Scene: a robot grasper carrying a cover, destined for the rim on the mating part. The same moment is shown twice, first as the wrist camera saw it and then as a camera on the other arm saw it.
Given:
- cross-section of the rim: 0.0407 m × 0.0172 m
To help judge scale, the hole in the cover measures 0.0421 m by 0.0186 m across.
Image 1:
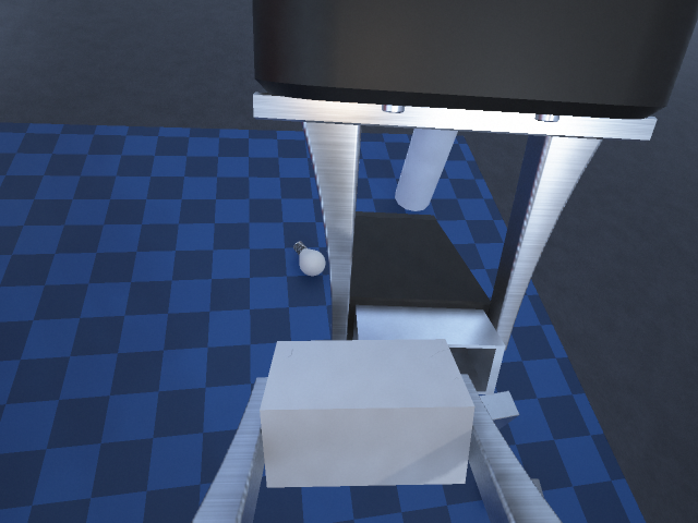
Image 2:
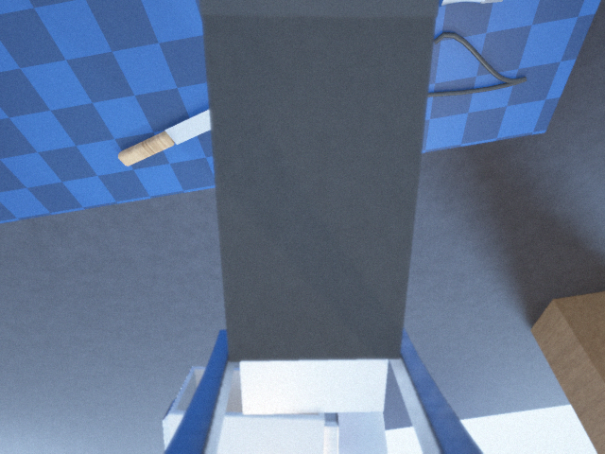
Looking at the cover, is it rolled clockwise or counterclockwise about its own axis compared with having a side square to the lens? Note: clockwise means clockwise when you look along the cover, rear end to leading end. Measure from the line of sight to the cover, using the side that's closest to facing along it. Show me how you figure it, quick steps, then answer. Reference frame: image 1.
Across its leading end, its midline runs from [279, 374] to [442, 372]
Square to the camera, that would run from [280, 379] to [442, 367]
So it's rolled about 4° clockwise
Answer: clockwise
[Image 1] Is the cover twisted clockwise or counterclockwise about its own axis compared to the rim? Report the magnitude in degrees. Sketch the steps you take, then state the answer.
Across its leading end, its midline runs from [279, 374] to [442, 372]
Matched to the rim, that would run from [279, 370] to [441, 376]
So it's rolled about 3° counterclockwise
Answer: counterclockwise, 3 degrees
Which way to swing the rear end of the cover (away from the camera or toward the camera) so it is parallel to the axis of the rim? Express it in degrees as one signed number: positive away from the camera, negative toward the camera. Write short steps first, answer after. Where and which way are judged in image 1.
If it were straight, the cover would be seen about 39° from end-on
It's seen about 36° from end-on
Its rear end leans 39 - 36 = 3° toward the camera, so its leading end points away from the camera
Answer: 3
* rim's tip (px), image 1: [428, 369]
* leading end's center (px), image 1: [361, 373]
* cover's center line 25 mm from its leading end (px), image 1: [366, 440]
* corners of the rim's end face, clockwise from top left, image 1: [358, 341], [505, 346], [493, 394], [354, 391]
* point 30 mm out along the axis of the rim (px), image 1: [455, 456]
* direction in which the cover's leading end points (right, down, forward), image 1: [-0.02, -0.36, 0.93]
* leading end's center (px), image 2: [251, 390]
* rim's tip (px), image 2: [312, 390]
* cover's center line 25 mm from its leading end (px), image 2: [254, 452]
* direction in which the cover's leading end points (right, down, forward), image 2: [0.01, -0.96, -0.28]
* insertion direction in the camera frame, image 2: [0.00, -0.94, -0.33]
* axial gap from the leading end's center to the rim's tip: 0.8 mm
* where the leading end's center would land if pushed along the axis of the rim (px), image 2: [251, 388]
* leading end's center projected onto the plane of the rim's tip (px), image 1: [360, 371]
